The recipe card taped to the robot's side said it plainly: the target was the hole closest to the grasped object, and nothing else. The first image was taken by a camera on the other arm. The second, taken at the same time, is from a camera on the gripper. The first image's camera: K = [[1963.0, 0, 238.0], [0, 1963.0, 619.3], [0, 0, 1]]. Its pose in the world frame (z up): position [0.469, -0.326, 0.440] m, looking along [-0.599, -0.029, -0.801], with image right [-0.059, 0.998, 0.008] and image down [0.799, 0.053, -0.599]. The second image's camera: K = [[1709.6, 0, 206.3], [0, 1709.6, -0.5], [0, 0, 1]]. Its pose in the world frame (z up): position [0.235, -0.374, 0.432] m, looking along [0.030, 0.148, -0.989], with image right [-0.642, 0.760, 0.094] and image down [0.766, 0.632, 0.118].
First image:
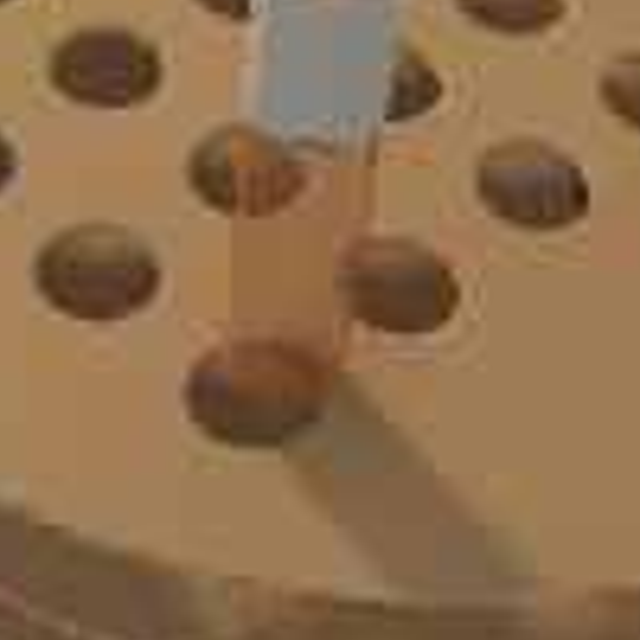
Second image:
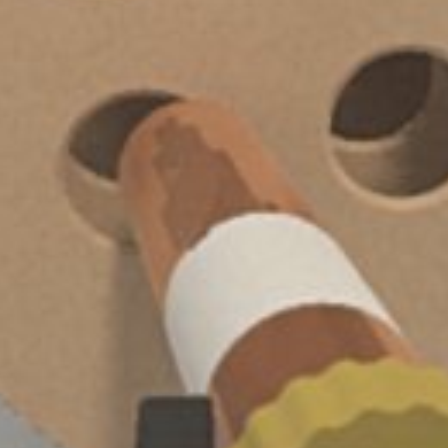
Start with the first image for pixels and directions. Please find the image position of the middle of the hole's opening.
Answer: (251, 395)
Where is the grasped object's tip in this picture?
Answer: (282, 374)
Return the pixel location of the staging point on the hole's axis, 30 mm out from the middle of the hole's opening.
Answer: (267, 255)
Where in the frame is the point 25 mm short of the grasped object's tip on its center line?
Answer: (297, 252)
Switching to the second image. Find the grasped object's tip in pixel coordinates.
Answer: (191, 171)
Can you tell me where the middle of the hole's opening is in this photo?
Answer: (142, 173)
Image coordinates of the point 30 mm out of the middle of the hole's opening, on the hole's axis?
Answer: (162, 256)
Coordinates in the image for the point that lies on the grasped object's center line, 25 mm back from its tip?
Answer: (221, 228)
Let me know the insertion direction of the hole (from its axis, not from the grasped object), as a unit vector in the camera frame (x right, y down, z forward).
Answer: [-0.11, -0.20, 0.97]
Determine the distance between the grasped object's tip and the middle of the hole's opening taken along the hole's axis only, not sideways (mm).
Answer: 1
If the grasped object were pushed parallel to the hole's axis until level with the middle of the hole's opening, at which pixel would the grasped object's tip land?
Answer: (191, 169)
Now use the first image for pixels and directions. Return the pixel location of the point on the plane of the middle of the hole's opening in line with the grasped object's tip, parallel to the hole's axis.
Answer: (282, 377)
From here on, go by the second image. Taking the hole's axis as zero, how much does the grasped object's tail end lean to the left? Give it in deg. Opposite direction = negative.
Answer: -2.5
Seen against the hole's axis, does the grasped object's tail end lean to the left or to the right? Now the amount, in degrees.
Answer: 2.5° right
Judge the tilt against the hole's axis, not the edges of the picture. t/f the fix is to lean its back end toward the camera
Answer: false
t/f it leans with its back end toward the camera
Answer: true
